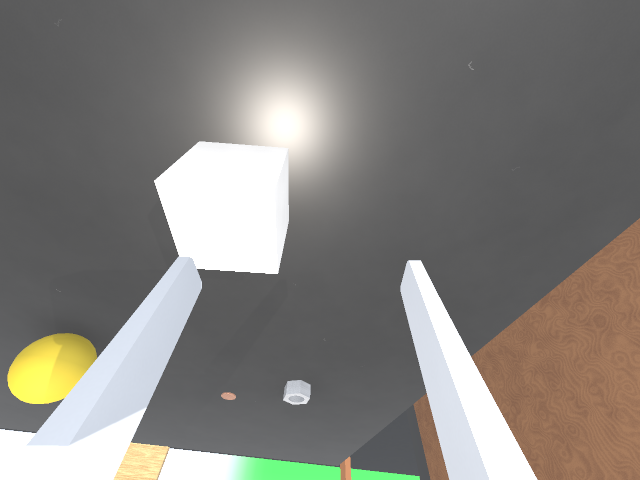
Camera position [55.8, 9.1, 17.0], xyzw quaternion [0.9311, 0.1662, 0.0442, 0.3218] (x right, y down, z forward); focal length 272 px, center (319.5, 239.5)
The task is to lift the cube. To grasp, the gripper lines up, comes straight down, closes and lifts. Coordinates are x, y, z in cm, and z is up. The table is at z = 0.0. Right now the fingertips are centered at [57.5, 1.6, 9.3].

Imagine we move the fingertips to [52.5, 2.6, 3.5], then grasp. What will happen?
It slips out as the fingers close.
